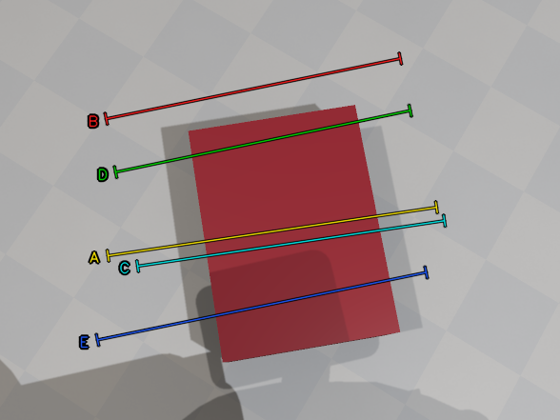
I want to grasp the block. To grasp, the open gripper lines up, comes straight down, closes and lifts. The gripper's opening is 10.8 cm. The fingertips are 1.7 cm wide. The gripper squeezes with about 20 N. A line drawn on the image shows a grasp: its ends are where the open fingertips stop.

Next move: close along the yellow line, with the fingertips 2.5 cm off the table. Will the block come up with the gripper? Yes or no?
Yes
